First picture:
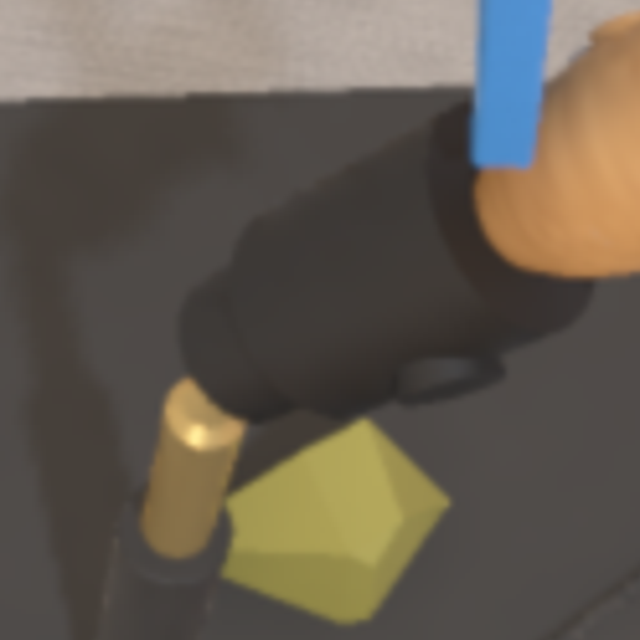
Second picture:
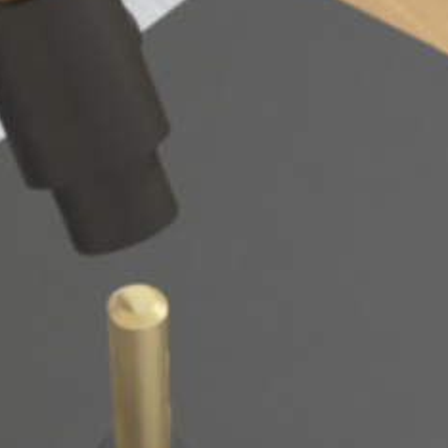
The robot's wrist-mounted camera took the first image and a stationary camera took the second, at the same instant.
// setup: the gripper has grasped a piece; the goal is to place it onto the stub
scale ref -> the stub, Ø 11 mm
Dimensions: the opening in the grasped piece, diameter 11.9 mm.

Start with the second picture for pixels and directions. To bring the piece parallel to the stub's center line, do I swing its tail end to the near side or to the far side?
near side
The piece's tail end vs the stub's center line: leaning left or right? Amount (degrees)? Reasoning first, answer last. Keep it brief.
Lower end at (126, 229)
30 mm back along its center line: (67, 77)
If it were straight, that would be at (122, 106)
The difference has a component of 55.1 px left
At about 5.81 px/mm, that's 55.1 / 5.81 = 9.5 mm
Its tail end leans asin(9.5 / 30) = 18° that way, so its lower end points right
Final answer: 18° left
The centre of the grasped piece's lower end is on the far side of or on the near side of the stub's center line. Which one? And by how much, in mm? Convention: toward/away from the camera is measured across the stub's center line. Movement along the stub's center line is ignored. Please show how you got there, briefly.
The second picture: lower end at (126, 229), stub at (137, 299)
The first picture: lower end at (239, 349), stub at (208, 405)
Let g be the gap along the axis, d the offset away from the second picture's camera, and s the offset to the right in the second picture
s ≈ -1.4 mm
In the second picture it looks 12.6 mm out along the axis: 0.66 g + 0.75 d = 12.6
In the first picture it looks 2.0 mm across the axis (right is positive): 0.9 d - 0.44 s = 2.0
Solving: g = 17.3 mm, d = 1.5 mm
Final answer: 1.5 mm to the far side
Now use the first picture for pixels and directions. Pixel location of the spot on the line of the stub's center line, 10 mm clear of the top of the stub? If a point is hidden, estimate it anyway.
(216, 374)
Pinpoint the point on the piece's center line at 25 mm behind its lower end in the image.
(374, 283)
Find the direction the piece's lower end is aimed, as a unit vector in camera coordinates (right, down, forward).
[-0.71, 0.30, 0.63]
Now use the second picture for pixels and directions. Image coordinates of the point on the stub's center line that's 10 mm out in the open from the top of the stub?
(135, 263)
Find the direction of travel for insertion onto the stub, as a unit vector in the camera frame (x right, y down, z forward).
[0.04, 0.73, 0.68]
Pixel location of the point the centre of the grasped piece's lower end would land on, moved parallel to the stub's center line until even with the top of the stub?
(129, 293)
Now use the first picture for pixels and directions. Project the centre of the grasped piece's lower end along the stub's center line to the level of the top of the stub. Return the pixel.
(223, 405)
